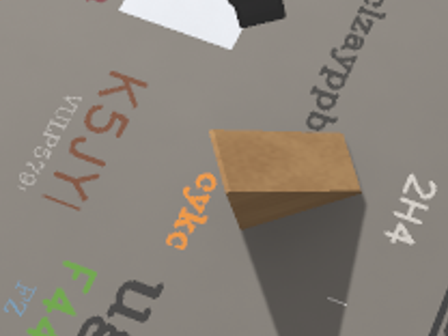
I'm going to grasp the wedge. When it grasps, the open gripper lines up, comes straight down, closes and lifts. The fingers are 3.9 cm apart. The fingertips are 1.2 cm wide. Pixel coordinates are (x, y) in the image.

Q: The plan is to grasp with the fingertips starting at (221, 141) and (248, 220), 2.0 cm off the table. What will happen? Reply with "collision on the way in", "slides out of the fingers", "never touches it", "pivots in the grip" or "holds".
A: holds
